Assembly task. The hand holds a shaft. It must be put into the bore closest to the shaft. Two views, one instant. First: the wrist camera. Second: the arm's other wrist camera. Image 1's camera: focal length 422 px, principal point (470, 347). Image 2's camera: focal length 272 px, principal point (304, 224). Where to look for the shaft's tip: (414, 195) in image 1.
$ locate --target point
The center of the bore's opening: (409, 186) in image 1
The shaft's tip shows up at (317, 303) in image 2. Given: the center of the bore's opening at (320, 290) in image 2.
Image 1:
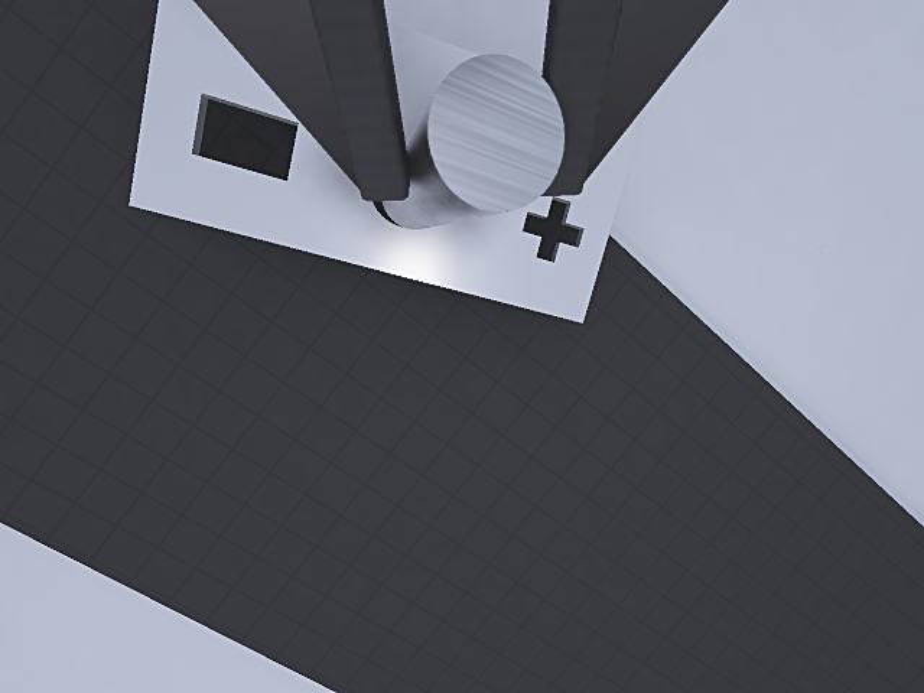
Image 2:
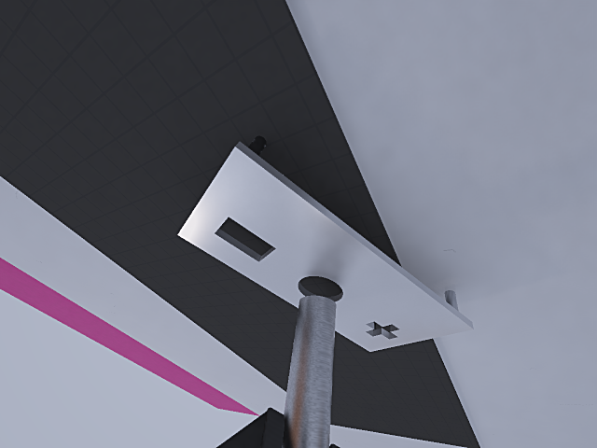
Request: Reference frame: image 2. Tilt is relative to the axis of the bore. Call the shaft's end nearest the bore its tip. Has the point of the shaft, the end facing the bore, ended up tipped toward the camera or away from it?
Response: Toward the camera
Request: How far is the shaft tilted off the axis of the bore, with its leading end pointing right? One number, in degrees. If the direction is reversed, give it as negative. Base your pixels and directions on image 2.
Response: -7
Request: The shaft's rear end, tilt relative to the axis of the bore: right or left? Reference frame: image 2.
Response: Right
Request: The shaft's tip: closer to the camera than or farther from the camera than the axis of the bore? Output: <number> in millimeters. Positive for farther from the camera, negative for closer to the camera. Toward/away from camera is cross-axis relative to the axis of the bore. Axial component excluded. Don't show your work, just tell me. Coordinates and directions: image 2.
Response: 3.6
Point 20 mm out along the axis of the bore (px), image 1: (408, 170)
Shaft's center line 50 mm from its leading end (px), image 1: (461, 162)
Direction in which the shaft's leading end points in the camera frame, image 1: [-0.28, -0.23, 0.93]
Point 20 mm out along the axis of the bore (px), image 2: (311, 328)
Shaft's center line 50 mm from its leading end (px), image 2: (305, 429)
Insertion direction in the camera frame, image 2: [0.23, -0.68, 0.70]
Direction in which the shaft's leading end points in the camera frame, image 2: [0.12, -0.77, 0.62]
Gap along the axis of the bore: 5.5 mm
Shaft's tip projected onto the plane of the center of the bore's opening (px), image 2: (319, 294)
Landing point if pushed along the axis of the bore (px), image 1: (414, 199)
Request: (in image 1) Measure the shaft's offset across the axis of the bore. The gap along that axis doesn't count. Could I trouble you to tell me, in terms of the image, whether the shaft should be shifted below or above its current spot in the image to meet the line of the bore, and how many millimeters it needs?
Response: Above, 3.3 mm
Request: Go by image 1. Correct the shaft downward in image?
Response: No
